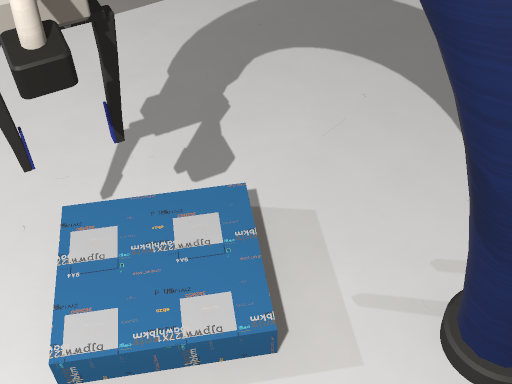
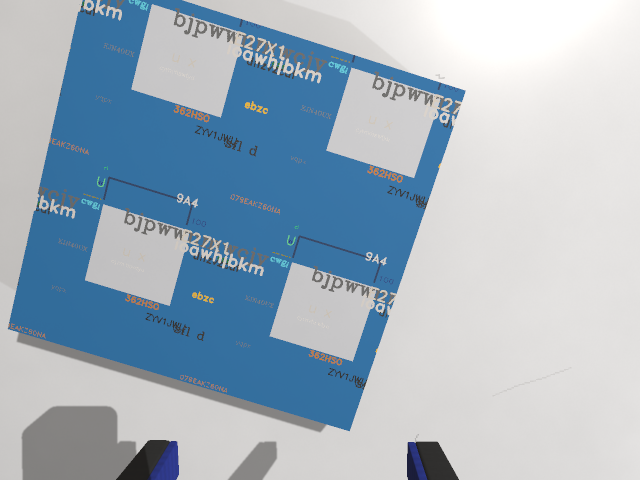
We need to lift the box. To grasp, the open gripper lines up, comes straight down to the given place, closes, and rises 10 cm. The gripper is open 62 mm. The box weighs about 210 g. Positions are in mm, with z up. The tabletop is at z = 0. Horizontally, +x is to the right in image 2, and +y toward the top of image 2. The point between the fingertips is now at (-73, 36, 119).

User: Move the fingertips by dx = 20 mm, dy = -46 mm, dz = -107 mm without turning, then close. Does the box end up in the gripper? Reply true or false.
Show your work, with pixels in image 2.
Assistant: Open fingertips: (287, 415) and (407, 415)
Their height above the table: 12 mm
Way in: clear.
The fingers overlap it by 19 mm from their tips.
They meet a corner or a slope.
That's too steep for friction to hold.
Answer: false

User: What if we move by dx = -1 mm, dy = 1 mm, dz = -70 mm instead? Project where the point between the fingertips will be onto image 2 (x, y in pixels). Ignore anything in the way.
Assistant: (302, 354)

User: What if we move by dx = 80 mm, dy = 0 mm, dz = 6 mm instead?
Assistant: (605, 475)

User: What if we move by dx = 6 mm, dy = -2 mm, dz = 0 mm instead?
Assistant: (313, 465)

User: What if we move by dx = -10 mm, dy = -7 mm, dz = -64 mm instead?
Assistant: (279, 379)

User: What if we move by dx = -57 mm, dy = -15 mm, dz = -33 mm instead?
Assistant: (136, 439)
